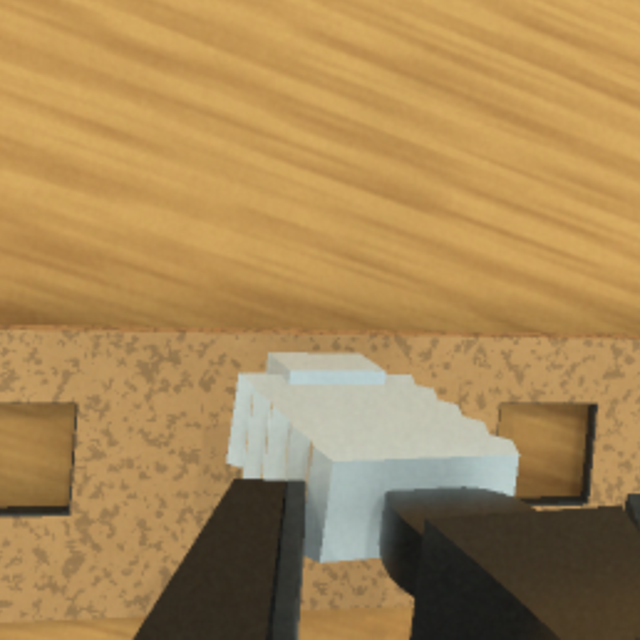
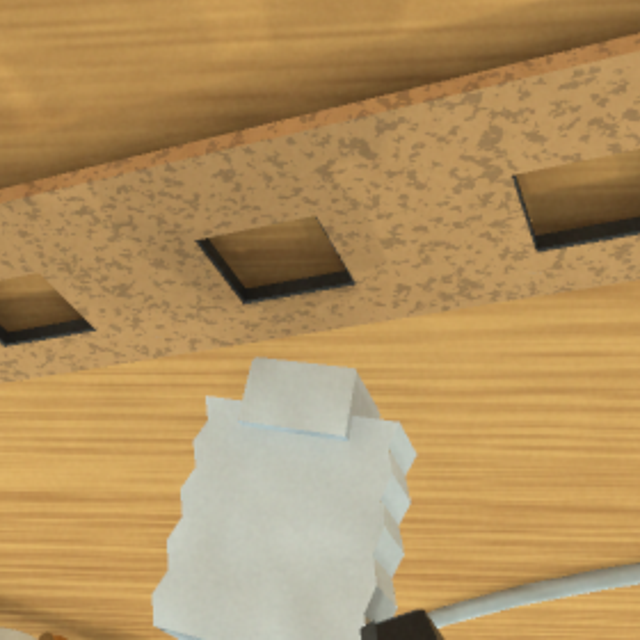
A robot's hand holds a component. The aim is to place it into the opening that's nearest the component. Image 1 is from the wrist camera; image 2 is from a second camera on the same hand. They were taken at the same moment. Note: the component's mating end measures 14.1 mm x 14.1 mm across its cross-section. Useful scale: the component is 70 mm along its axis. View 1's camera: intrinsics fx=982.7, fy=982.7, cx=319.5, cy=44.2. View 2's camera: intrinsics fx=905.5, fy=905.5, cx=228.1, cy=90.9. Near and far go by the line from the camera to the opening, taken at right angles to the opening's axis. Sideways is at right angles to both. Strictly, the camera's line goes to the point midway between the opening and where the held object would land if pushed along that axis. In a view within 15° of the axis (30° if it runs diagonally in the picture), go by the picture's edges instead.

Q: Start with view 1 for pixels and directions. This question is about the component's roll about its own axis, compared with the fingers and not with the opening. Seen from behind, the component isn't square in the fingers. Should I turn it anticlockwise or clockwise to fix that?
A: anticlockwise

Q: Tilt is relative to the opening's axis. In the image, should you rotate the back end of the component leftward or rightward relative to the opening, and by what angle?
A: Leftward, 13.0°

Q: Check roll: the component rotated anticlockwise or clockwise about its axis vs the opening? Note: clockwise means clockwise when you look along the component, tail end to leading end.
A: clockwise

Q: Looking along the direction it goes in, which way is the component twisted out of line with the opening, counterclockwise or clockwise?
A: It's twisted 4.4° clockwise out of line.

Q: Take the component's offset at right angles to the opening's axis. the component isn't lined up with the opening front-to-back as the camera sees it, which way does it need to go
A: back, away from the camera

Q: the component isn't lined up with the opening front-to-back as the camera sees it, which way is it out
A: forward, toward the camera

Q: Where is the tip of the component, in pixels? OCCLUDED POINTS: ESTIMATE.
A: [306, 402]

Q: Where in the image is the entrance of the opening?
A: [293, 457]

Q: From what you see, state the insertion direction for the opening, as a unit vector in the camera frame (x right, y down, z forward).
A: [-0.19, -0.05, 0.98]

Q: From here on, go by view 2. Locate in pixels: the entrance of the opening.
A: [277, 263]

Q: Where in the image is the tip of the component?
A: [318, 383]

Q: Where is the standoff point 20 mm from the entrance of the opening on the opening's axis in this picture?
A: [274, 407]

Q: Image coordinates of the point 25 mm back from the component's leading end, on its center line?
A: [277, 588]

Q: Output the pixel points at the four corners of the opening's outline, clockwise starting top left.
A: [197, 241], [314, 217], [353, 283], [245, 303]

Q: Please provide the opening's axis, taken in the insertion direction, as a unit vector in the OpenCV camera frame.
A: [0.05, -0.72, 0.69]

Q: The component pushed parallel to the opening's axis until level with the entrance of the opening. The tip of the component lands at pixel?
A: [317, 310]

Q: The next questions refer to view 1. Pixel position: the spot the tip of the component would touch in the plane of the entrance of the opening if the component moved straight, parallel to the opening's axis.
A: [293, 372]
